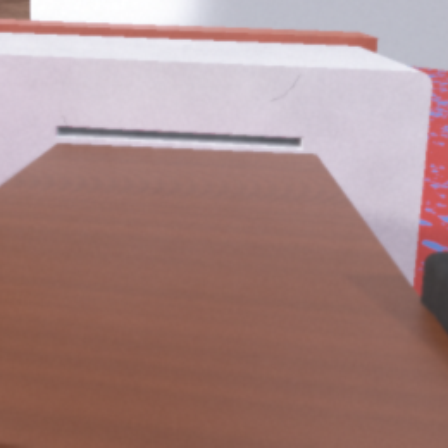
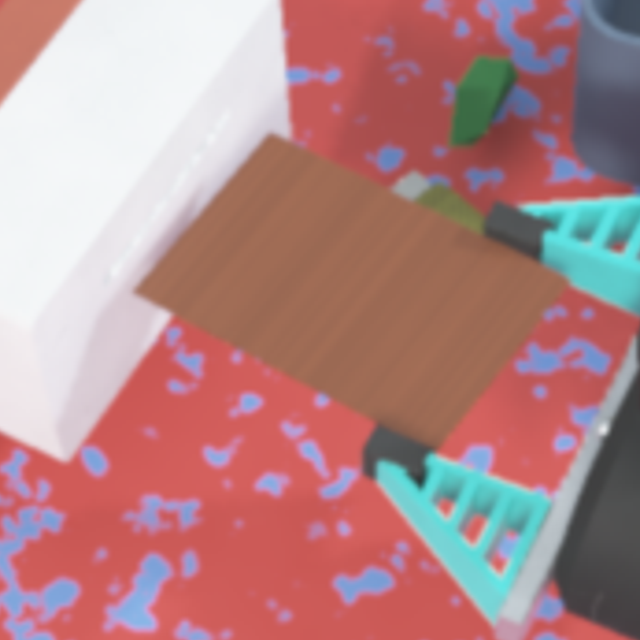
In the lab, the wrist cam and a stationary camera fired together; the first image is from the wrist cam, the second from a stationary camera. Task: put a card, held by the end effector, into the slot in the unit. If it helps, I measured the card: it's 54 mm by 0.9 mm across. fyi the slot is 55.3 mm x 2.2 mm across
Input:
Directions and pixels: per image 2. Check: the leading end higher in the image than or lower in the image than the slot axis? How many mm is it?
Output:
higher, 0.5 mm
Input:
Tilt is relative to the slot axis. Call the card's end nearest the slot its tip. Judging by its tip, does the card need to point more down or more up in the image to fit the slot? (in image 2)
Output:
down
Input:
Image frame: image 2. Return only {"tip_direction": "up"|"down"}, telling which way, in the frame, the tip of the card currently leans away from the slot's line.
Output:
{"tip_direction": "up"}
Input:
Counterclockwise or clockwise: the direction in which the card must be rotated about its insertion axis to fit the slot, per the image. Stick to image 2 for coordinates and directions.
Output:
clockwise
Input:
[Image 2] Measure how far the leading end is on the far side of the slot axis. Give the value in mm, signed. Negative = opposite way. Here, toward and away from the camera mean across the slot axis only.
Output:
0.2
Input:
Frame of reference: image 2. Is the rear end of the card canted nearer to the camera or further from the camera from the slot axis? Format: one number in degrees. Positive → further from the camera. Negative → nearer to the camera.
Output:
-8
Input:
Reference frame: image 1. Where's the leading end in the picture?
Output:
(181,150)
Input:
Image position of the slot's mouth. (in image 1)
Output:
(177,137)
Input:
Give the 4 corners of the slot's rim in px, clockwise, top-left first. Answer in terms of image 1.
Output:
(57,126), (301,138), (300,148), (57,136)
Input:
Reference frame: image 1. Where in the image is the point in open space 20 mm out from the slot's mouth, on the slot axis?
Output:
(181,168)
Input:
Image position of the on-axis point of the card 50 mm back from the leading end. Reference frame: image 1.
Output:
(155,239)
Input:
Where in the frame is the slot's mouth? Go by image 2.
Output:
(166,197)
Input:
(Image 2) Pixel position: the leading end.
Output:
(201,210)
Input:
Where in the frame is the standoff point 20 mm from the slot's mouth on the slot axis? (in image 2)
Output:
(239,230)
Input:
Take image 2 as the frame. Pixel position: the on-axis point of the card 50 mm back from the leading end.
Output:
(373,298)
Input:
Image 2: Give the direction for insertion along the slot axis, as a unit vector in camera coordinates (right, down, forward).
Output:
[-0.87, -0.43, 0.25]
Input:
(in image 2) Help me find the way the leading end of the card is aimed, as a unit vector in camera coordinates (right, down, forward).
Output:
[-0.80, -0.47, 0.37]
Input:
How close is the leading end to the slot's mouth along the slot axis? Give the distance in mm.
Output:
9.4 mm
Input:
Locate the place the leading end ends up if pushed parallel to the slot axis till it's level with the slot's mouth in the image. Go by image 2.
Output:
(167,195)
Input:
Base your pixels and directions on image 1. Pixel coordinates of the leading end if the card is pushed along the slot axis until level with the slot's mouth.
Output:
(180,136)
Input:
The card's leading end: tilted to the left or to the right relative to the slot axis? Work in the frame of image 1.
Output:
right
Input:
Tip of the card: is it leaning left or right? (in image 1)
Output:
Right.
